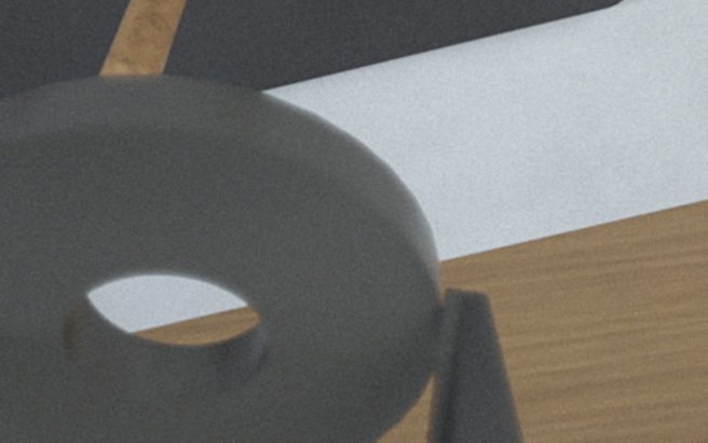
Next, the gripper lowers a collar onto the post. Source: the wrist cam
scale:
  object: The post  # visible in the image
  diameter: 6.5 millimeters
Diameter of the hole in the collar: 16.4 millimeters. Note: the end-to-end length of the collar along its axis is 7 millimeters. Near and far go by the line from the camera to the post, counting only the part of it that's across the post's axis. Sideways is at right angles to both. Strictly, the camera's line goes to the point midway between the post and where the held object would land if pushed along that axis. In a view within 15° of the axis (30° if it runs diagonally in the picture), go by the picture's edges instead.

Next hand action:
Move the collar 11 mm to the left and 7 mm further from the camera. Then push it straight on.

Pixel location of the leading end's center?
(181, 284)

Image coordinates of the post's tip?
(127, 85)

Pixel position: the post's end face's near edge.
(132, 64)

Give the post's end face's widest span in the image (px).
59

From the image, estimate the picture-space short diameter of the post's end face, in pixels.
43

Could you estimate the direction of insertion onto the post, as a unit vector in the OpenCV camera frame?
[-0.11, -0.61, 0.79]

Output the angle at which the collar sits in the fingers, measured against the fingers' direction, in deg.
8

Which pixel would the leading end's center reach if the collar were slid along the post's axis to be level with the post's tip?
(231, 64)

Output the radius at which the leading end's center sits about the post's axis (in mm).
13
